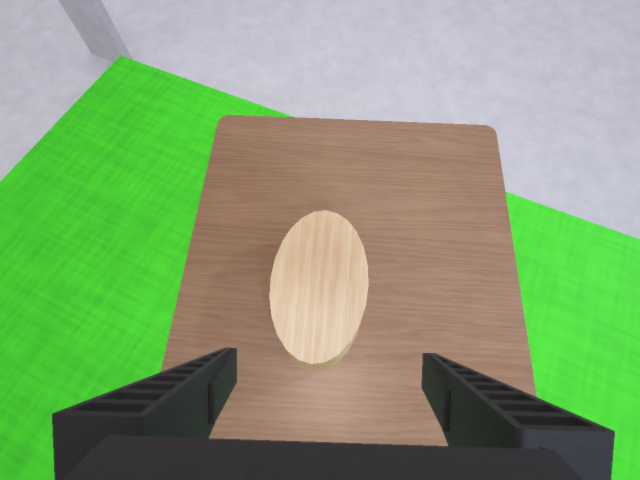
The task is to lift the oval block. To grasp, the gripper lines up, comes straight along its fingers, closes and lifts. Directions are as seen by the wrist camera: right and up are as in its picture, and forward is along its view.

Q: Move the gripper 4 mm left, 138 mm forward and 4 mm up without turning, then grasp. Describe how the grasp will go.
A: It's held firmly, and lifts cleanly.
